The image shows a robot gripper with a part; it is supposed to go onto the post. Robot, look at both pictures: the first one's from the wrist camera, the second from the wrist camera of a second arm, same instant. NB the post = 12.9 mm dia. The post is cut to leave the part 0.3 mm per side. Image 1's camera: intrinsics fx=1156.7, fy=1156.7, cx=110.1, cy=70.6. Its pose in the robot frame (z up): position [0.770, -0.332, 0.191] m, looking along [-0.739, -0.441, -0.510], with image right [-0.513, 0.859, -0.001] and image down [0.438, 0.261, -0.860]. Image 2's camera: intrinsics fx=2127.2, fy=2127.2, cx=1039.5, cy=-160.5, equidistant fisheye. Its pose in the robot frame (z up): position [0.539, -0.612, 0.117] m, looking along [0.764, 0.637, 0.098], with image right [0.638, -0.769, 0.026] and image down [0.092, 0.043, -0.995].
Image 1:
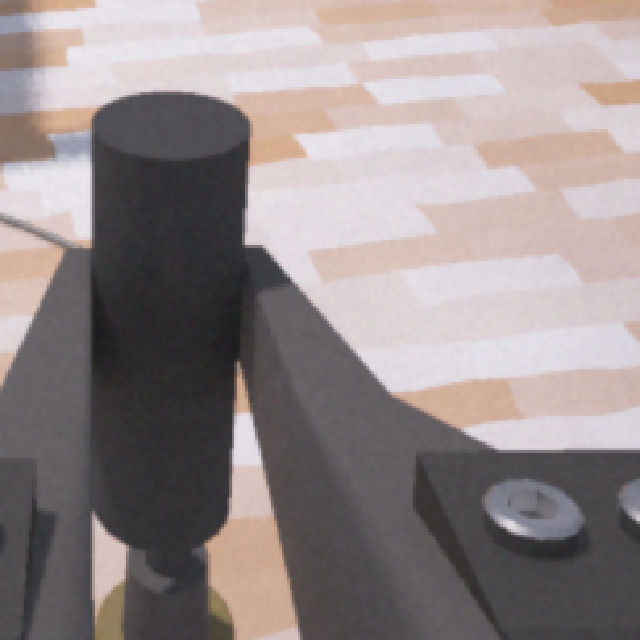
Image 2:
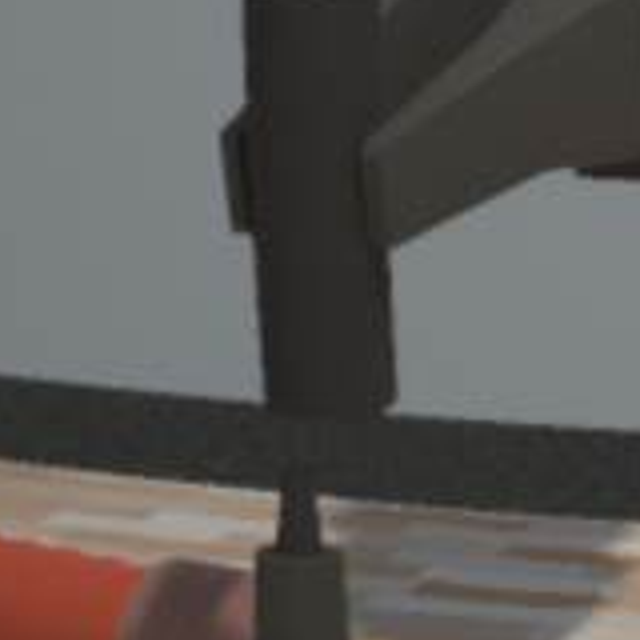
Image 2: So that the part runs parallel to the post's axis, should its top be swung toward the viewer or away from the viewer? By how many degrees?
7° away

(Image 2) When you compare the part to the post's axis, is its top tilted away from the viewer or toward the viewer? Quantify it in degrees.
7° toward

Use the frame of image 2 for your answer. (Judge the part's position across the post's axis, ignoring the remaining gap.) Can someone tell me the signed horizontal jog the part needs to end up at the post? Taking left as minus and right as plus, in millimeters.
-4.3 mm

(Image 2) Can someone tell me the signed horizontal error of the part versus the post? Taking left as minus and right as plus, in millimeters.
+4.3 mm

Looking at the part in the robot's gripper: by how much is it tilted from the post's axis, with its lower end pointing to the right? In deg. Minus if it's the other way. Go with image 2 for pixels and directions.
4

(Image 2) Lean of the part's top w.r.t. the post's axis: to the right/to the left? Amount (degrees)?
4° left

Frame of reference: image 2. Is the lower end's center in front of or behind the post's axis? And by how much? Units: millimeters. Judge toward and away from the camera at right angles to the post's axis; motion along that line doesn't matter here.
4.7 mm behind

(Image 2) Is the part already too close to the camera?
No
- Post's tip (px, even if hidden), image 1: [169, 505]
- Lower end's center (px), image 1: [161, 502]
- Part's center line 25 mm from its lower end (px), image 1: [165, 338]
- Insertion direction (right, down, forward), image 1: [0.00, 0.86, 0.51]
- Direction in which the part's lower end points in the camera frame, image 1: [0.00, 0.92, 0.38]
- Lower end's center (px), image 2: [331, 400]
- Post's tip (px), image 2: [298, 470]
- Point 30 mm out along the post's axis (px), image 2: [298, 235]
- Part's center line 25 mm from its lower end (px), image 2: [319, 211]
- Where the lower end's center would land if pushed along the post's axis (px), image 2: [331, 463]
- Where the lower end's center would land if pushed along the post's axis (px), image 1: [159, 544]

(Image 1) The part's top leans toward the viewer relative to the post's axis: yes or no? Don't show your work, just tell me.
No

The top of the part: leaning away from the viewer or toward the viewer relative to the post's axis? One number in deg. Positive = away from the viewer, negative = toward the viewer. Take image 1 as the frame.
8
